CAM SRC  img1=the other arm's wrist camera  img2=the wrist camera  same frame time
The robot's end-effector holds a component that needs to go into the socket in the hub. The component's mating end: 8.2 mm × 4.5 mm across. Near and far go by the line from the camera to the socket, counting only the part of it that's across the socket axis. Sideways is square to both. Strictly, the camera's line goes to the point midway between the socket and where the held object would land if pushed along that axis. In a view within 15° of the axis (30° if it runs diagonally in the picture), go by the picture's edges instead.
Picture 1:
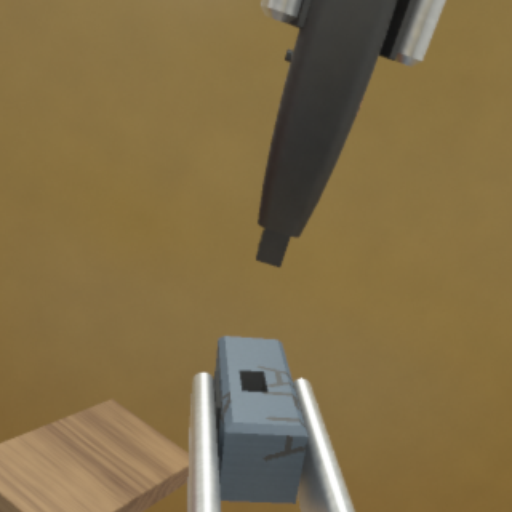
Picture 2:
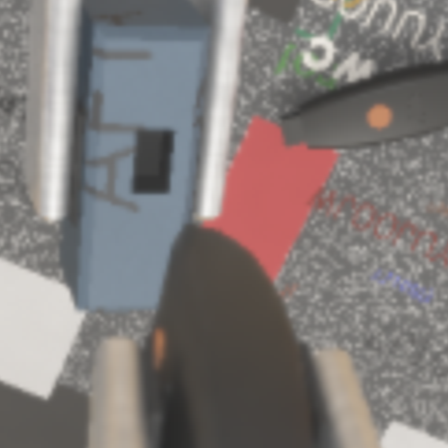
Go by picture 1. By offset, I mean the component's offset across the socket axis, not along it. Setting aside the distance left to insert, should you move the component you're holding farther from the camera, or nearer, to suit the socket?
Nearer
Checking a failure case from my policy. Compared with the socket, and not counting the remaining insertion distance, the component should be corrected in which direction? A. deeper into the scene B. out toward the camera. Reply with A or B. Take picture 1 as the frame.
B
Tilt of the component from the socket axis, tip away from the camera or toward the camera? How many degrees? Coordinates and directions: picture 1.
Away, 1°
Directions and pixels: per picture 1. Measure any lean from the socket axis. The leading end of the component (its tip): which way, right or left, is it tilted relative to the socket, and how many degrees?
Left, 10°
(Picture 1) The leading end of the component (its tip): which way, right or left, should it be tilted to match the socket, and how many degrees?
Right, 10°
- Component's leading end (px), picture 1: [268, 257]
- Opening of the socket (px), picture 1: [253, 381]
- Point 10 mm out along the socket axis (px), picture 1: [259, 333]
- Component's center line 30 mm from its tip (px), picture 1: [326, 73]
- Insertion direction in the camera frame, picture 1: [-0.11, 0.87, 0.49]
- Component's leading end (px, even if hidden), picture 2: [194, 258]
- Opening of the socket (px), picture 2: [152, 162]
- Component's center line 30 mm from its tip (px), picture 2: [215, 383]
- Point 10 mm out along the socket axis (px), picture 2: [170, 195]
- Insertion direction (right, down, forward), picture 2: [-0.23, -0.53, 0.81]
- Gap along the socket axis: 24.0 mm
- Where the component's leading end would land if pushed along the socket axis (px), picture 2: [150, 173]
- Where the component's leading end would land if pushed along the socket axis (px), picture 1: [253, 377]
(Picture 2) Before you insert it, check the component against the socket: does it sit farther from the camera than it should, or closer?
Farther
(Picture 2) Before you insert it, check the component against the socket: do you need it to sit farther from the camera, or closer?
Closer
